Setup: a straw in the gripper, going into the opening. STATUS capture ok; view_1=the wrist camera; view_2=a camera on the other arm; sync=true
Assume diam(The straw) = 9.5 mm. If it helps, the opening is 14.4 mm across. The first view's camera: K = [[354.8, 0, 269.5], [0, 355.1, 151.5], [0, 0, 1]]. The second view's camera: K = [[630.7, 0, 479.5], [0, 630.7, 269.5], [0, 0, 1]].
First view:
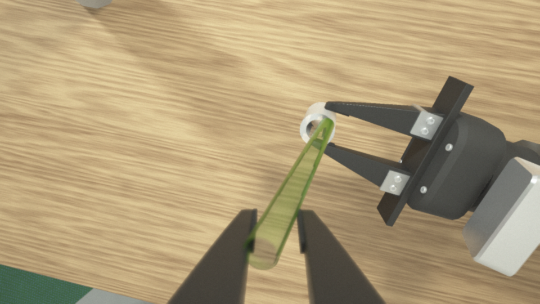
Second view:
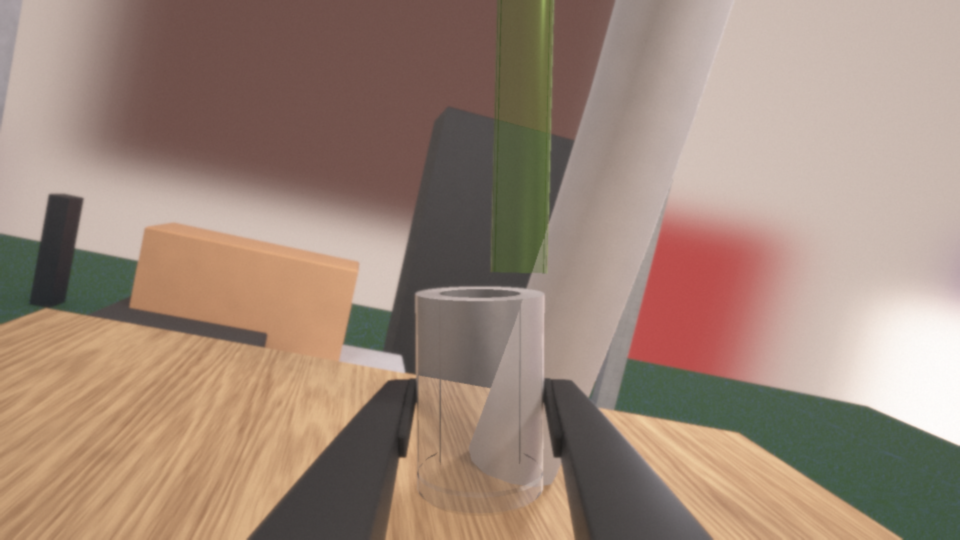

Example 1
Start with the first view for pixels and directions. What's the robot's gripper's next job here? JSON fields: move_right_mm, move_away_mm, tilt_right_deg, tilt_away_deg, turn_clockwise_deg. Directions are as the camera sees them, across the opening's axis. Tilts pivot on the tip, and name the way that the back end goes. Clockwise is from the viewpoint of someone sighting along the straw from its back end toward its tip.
{"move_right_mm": -5.2, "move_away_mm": 5.8, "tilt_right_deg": 4, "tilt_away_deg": 2, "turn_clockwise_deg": 0}
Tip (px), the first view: [326, 125]
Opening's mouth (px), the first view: [317, 130]
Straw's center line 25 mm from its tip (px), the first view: [321, 135]
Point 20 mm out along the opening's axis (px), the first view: [314, 139]
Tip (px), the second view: [518, 272]
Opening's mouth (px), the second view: [480, 293]
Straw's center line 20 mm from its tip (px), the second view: [521, 153]
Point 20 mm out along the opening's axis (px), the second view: [480, 178]
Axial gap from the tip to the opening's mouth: 3.9 mm
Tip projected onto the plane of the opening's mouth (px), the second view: [518, 295]
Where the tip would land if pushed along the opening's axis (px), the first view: [327, 123]

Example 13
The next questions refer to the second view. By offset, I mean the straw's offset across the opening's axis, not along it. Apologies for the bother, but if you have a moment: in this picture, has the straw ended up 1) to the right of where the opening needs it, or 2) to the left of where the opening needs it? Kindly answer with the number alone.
1

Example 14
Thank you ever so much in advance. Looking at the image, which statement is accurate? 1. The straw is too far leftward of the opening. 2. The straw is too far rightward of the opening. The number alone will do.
2
